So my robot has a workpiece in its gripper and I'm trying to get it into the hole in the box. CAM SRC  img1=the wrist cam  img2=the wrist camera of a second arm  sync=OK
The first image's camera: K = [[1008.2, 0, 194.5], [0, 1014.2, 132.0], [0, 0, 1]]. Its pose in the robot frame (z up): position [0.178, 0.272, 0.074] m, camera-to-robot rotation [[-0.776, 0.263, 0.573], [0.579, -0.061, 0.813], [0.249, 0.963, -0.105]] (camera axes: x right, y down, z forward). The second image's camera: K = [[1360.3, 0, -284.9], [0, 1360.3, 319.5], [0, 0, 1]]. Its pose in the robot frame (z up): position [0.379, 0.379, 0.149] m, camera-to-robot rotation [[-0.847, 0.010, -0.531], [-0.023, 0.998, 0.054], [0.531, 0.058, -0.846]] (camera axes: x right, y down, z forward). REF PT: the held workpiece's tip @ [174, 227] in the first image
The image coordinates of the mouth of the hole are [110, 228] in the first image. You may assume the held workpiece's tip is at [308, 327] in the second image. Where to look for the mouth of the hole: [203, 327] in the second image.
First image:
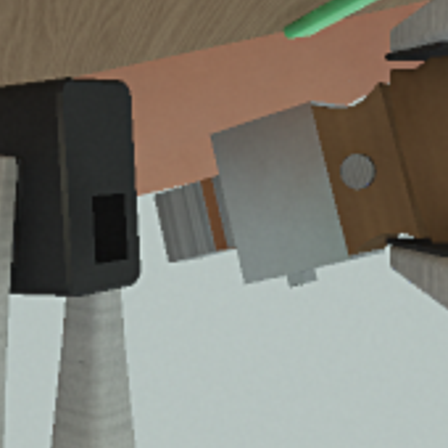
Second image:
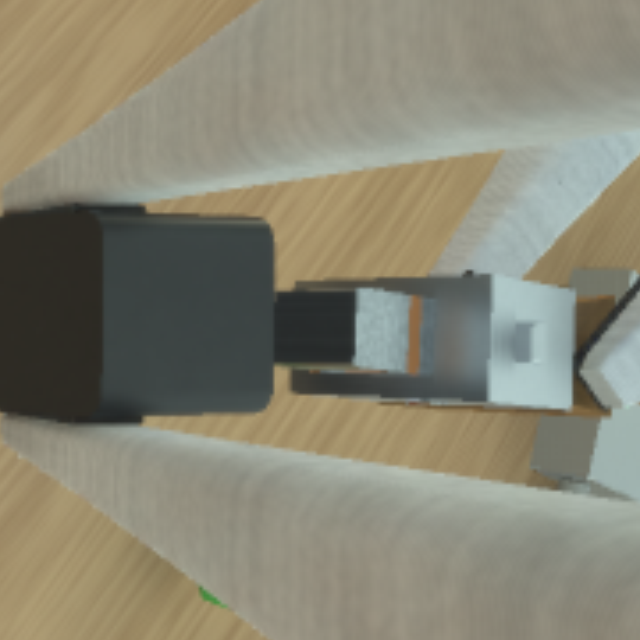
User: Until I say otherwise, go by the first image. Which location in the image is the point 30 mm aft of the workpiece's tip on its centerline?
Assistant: [366, 173]
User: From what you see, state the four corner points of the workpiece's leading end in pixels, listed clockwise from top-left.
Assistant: [153, 196], [179, 195], [194, 258], [168, 262]
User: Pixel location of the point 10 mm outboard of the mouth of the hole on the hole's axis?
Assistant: [163, 227]
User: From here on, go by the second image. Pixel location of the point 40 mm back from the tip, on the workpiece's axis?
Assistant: [531, 357]
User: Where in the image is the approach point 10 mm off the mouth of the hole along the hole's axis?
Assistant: [292, 327]
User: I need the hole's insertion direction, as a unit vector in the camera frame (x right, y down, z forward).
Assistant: [-0.94, 0.00, -0.35]
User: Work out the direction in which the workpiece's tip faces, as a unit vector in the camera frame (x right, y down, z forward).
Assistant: [-0.84, -0.09, -0.54]
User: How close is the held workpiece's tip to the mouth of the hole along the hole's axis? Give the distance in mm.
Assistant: 11.9 mm
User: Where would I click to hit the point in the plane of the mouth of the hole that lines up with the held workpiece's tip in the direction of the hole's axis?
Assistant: [204, 327]
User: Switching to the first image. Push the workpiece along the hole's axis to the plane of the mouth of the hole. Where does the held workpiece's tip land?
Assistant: [110, 228]
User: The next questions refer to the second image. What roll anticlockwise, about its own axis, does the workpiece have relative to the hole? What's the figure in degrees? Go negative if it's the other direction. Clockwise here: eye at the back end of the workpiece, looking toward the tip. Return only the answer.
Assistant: -1.3
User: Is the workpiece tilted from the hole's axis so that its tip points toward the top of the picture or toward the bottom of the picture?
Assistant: Up
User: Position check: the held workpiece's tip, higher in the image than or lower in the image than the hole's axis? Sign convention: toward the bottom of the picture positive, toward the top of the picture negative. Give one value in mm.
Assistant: 0.0
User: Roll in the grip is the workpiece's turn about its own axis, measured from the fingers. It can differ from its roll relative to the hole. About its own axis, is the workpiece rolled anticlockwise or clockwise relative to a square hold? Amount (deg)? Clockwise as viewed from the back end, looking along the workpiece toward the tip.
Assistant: Clockwise, 0.8°
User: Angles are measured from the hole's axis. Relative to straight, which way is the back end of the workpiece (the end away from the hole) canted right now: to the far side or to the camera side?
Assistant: Far side
